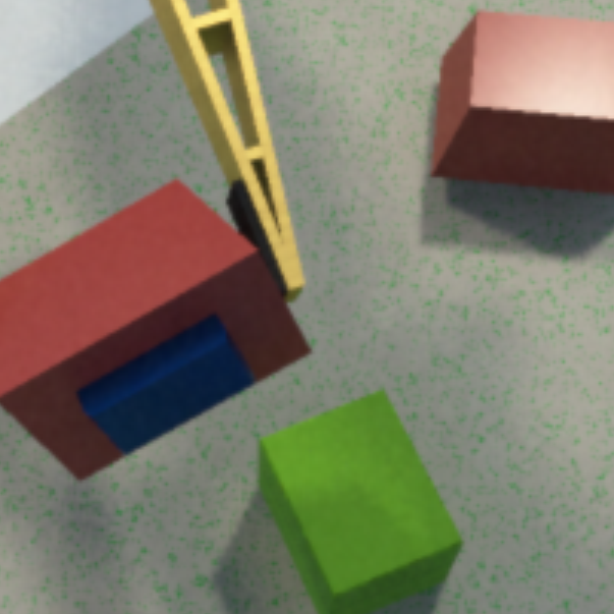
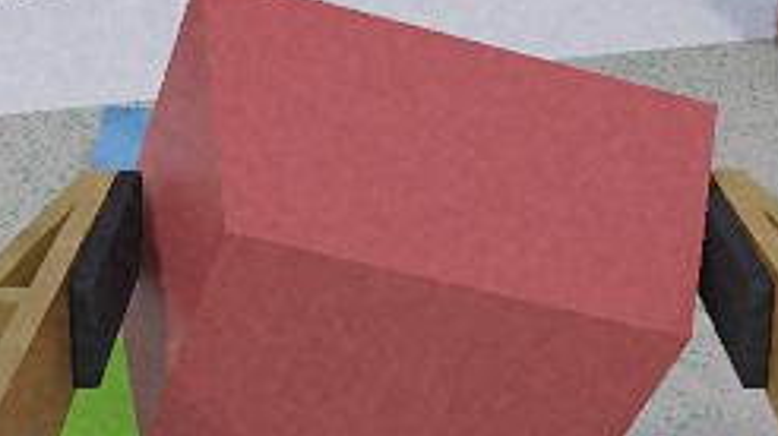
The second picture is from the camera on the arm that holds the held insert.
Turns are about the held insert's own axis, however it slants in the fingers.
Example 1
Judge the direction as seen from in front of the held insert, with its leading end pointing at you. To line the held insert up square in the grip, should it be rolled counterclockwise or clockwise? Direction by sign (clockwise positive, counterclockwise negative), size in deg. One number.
18

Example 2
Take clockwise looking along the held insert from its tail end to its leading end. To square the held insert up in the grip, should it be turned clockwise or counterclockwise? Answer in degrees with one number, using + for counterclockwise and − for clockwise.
18

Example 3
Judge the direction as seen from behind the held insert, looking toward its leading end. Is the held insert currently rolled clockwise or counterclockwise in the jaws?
clockwise
